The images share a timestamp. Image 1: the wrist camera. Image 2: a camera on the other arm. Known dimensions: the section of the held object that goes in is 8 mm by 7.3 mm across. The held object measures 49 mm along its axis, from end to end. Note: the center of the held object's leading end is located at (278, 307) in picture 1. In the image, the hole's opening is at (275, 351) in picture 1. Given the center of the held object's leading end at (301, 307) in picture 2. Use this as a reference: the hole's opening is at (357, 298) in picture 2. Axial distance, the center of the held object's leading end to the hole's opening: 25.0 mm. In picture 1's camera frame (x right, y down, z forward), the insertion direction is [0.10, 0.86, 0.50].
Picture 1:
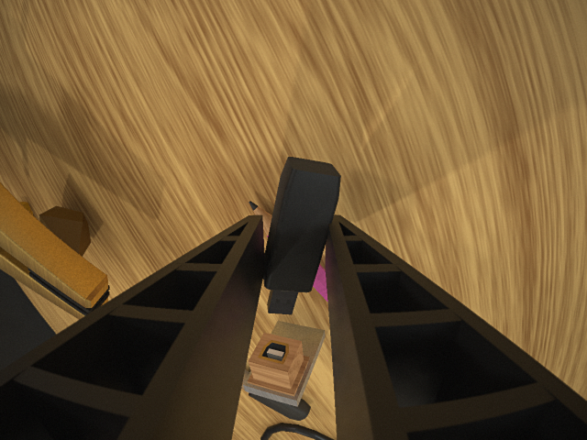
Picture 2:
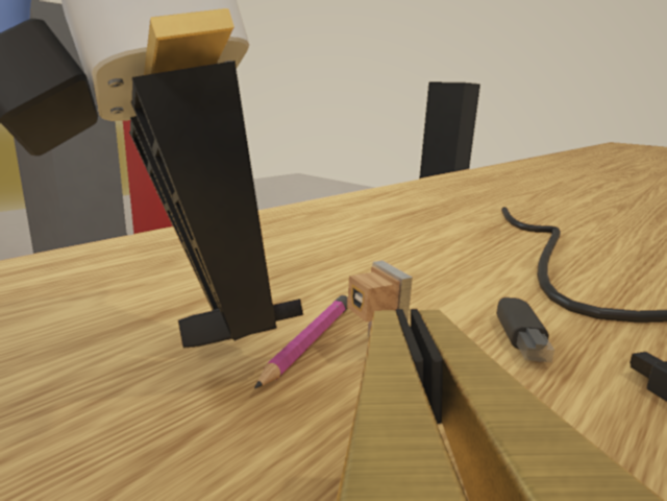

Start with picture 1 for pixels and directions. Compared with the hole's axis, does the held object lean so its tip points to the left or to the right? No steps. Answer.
Left

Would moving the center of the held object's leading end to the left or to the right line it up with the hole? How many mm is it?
Left, 4.1 mm

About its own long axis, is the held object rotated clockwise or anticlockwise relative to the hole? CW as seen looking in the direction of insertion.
Anticlockwise

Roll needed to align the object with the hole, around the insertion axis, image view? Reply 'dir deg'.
cw 27

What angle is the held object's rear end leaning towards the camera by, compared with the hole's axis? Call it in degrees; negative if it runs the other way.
-1

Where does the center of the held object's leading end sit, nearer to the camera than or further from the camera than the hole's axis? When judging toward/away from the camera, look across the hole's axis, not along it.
Nearer

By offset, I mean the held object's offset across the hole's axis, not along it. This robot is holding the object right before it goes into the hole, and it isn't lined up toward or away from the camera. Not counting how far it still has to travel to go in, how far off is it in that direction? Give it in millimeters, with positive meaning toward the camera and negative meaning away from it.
+1.0 mm

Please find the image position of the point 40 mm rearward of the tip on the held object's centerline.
(305, 198)

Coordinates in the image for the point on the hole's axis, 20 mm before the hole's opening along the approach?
(268, 317)

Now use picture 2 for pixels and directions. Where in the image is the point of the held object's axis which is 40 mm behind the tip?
(206, 328)

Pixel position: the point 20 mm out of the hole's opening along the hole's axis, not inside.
(316, 306)

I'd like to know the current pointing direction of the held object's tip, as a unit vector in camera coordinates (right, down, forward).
[0.96, -0.20, 0.17]

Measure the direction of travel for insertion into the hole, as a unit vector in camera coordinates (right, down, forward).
[0.88, -0.12, 0.45]

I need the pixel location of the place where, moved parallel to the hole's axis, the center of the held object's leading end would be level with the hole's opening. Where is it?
(352, 297)

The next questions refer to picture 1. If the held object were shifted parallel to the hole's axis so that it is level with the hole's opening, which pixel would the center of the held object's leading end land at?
(286, 351)

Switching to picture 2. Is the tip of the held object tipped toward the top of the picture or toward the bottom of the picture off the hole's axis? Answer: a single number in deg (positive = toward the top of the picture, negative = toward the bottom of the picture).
2
